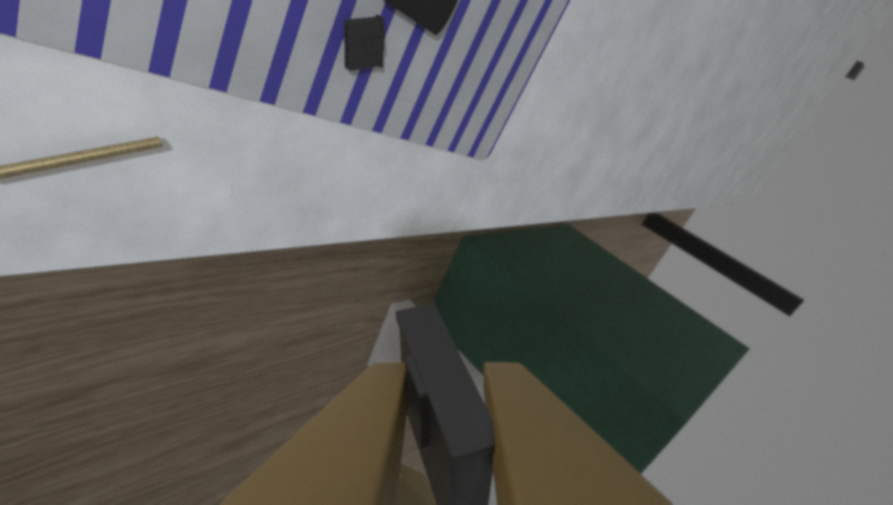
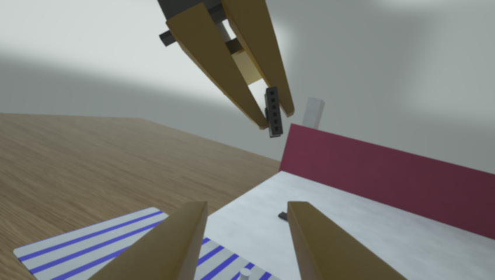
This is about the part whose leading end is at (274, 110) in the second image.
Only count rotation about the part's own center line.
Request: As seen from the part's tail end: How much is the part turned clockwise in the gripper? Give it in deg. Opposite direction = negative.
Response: -19
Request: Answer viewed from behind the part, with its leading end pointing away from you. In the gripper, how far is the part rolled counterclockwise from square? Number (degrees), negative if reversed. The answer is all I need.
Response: 19
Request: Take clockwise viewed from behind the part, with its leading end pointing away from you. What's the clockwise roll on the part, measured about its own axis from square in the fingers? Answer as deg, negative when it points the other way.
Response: -19
